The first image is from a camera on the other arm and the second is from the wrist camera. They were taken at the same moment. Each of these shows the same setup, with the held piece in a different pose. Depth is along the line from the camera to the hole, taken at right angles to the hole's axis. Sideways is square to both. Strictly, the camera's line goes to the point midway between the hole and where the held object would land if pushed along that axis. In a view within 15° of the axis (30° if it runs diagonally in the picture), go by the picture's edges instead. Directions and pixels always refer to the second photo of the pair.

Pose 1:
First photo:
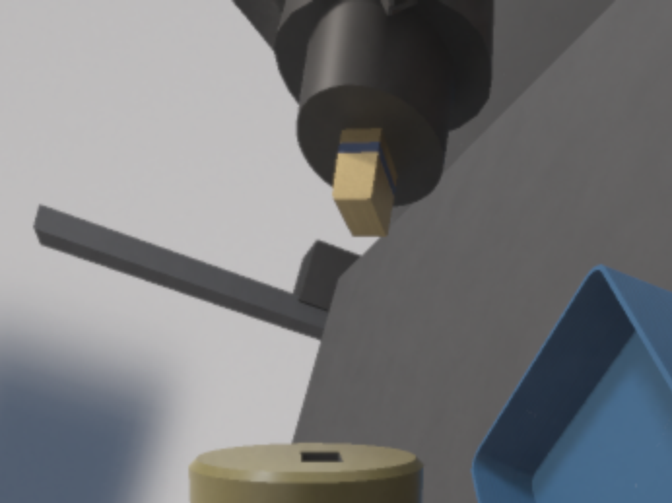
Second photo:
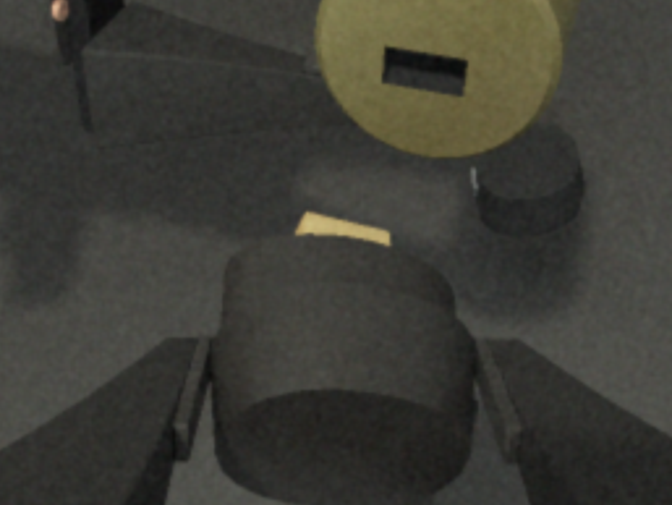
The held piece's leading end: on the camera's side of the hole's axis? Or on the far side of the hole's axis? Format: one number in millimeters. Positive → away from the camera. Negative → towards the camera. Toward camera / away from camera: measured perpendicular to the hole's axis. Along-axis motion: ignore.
7
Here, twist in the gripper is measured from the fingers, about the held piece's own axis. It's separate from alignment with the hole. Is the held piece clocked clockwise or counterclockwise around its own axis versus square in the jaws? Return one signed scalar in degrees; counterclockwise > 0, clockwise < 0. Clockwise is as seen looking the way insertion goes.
-19
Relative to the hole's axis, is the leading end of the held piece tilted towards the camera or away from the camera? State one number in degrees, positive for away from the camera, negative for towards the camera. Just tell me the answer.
-4
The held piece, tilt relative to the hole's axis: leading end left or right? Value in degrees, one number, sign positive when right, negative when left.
-19
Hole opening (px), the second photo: [424, 71]
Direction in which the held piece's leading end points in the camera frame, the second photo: [0.02, -0.82, 0.58]

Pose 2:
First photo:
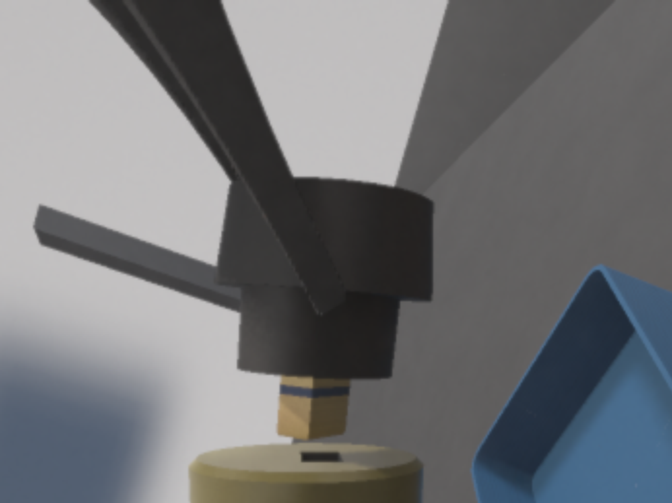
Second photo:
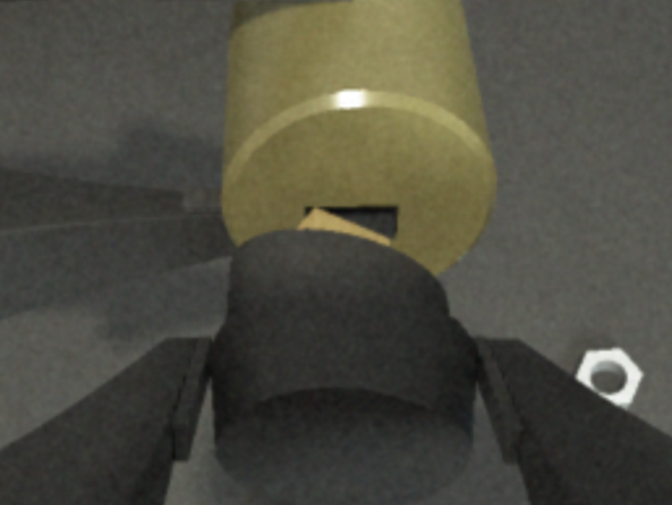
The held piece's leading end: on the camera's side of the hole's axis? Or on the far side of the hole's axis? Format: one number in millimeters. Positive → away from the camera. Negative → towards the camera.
-2
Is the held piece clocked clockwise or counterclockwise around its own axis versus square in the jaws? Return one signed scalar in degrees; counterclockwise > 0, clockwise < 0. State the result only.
-32
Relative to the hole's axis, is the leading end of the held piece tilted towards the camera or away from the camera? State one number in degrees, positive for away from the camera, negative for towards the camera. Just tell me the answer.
-5
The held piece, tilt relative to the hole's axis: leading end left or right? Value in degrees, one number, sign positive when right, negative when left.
2
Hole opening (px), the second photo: [350, 223]
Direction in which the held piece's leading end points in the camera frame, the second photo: [0.02, -0.82, 0.58]

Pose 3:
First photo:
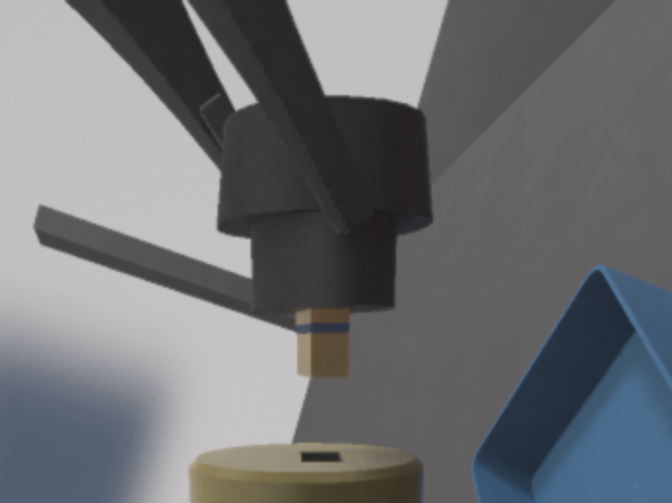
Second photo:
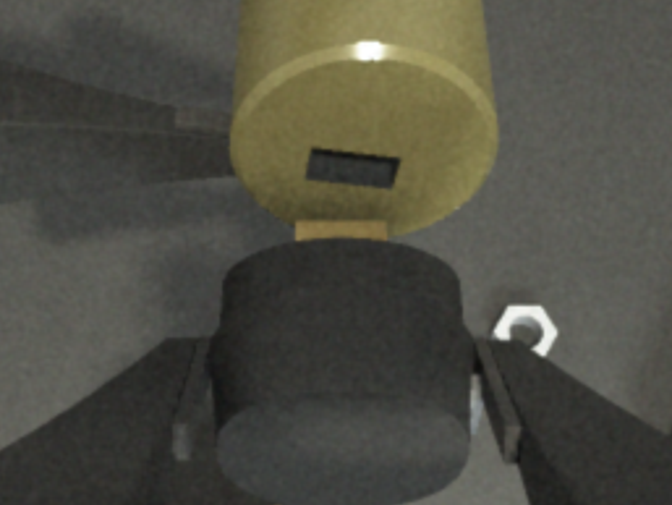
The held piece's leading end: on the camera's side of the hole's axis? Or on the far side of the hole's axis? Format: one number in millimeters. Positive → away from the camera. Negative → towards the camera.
0
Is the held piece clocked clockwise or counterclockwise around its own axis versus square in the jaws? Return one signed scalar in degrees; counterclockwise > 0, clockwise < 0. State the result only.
0
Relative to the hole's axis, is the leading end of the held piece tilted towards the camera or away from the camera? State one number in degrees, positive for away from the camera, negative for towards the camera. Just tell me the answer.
0
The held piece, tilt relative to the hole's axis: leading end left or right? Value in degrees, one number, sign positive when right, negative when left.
0
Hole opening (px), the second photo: [352, 168]
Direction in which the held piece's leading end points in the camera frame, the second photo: [0.02, -0.82, 0.58]

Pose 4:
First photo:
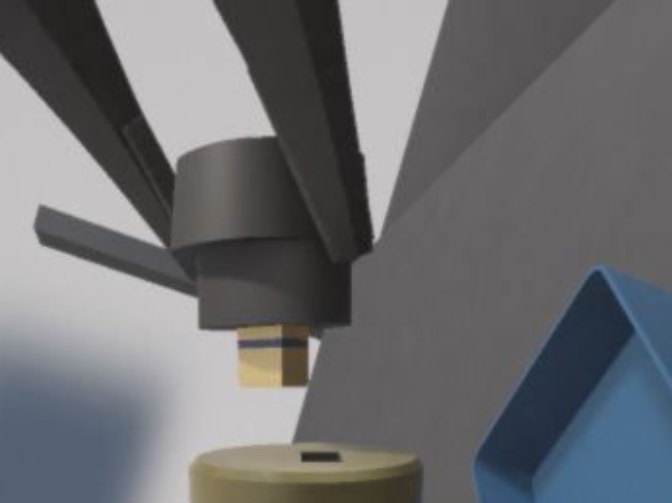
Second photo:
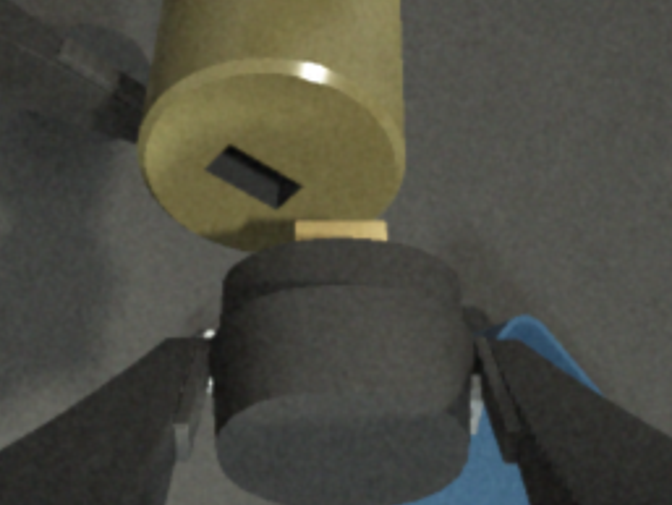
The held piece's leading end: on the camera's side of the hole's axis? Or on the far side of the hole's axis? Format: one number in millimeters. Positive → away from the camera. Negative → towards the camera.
-1
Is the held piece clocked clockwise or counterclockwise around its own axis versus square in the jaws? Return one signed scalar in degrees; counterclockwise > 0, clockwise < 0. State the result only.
0
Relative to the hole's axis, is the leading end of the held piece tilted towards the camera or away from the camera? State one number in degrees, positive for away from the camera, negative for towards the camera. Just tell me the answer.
-1
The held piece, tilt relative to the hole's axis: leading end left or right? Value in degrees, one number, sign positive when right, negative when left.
-1
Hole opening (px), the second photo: [254, 178]
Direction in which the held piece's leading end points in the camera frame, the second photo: [0.02, -0.82, 0.58]

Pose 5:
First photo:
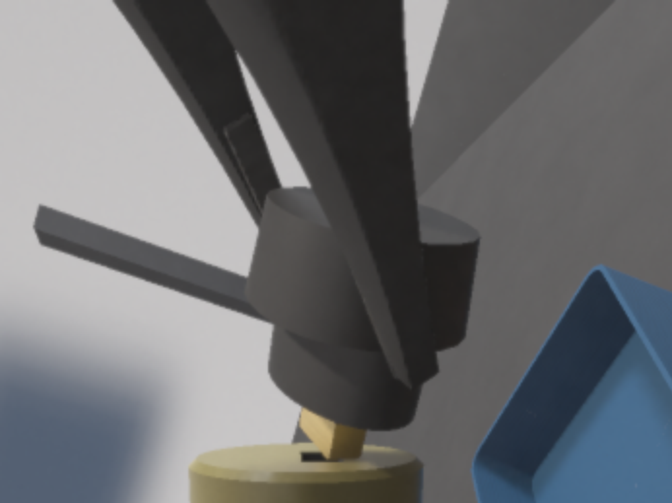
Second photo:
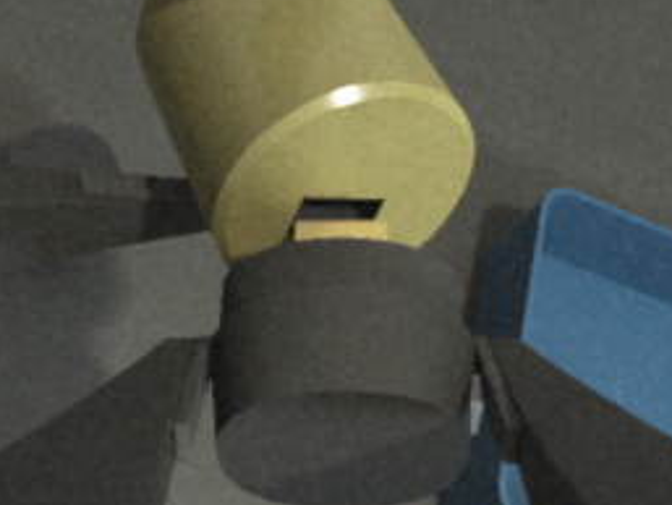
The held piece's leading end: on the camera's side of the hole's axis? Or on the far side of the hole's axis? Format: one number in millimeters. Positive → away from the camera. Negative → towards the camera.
1
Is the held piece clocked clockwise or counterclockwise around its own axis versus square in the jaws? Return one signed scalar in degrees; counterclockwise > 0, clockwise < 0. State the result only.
0
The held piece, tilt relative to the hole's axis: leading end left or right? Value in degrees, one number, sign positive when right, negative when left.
20
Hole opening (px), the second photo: [336, 215]
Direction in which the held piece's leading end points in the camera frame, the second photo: [0.02, -0.82, 0.58]
